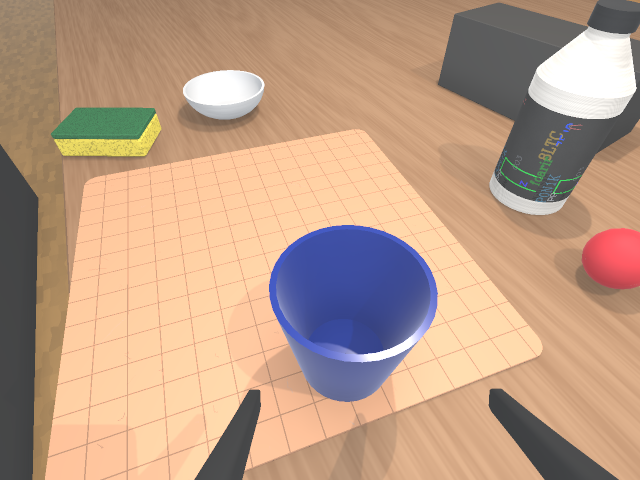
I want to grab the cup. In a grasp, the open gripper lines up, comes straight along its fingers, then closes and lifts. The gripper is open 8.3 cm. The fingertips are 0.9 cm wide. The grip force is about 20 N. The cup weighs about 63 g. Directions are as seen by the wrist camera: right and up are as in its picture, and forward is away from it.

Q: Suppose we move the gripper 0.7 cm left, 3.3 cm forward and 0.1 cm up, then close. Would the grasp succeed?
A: No.
